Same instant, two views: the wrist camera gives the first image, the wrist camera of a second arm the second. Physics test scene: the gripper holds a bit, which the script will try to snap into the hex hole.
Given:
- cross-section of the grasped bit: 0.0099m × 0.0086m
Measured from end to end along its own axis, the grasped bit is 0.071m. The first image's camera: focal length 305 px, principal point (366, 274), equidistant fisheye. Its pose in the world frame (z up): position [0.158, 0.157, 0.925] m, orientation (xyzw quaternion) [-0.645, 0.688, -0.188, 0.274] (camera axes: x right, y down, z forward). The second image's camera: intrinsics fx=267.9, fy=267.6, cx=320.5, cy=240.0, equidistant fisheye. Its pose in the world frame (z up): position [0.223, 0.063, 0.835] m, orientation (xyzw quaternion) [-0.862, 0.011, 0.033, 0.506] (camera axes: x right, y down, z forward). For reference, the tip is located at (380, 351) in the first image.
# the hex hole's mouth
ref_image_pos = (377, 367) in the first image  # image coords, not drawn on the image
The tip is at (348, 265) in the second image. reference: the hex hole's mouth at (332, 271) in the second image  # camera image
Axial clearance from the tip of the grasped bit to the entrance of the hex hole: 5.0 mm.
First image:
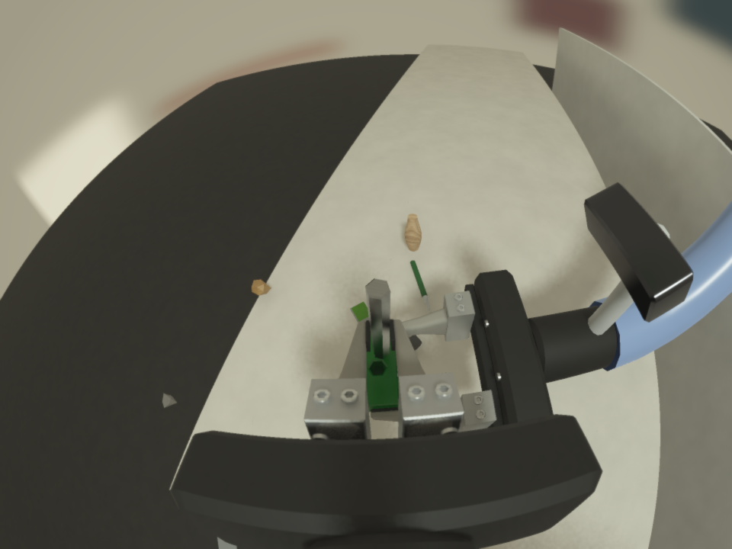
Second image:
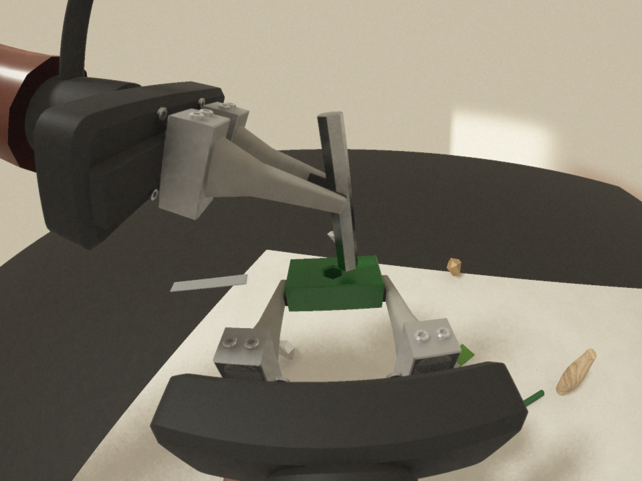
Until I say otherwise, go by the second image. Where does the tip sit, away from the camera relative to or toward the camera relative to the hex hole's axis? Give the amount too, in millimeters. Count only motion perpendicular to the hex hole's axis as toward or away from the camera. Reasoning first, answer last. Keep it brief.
The second image: tip at (348, 265), hex hole at (332, 271)
The first image: tip at (380, 351), hex hole at (377, 367)
Let g be the gap along the axis, d the offset away from the second image's camera, and s the offset to the right in the second image
s ≈ 7.7 mm
In the second image it looks 2.4 mm out along the axis: 0.81 g + 0.59 d - 0.02 s = 2.4
In the first image it looks 4.4 mm across the axis (right is positive): -0.97 d + 0.25 s = 4.4
Solving: g = 5.0 mm, d = -2.6 mm
Final answer: toward, 2.6 mm
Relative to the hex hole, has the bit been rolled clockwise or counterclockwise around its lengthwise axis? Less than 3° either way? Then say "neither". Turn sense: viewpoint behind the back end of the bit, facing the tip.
clockwise
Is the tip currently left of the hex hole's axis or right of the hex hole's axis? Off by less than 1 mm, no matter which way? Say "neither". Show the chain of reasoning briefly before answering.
Tip at (348, 265), hex hole at (332, 271)
Gap along the axis ≈ 5.0 mm
Pushed straight in, it lands at (348, 274)
Its miss has a component of 15.5 px right
Scale that way ≈ 2.01 px/mm
Offset = 15.5 / 2.01 = 7.7 mm
Final answer: right
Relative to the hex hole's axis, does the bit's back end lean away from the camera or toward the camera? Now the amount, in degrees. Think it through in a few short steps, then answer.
If it were straight, the bit would be seen about 55° from end-on
It's seen about 51° from end-on
Its back end leans 55 - 51 = 4° toward the camera, so its tip points away from the camera
Final answer: toward, 4°
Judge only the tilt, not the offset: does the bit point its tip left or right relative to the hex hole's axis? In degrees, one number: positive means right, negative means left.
+4
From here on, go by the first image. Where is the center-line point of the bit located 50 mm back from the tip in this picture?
(379, 313)
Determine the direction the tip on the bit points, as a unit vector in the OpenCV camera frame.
[0.06, 0.56, 0.83]
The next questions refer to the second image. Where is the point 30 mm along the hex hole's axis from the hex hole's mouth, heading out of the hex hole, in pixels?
(330, 217)
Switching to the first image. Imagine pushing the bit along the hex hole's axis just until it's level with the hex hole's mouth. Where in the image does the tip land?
(381, 355)
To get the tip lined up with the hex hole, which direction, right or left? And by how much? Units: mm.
left, 4.2 mm
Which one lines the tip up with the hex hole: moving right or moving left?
left
